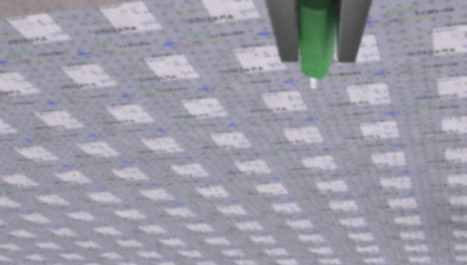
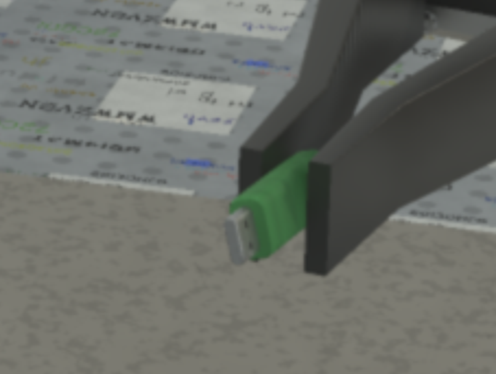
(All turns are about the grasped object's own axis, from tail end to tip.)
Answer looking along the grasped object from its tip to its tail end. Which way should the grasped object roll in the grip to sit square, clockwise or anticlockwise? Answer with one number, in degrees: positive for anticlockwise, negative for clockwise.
-17
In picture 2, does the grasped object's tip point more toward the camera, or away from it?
Toward
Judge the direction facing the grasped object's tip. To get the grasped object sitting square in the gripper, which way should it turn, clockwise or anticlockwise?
Clockwise
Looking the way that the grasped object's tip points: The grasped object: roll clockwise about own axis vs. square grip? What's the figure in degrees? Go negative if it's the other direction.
17
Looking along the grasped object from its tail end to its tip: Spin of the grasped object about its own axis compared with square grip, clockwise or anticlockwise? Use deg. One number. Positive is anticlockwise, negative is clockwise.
-17
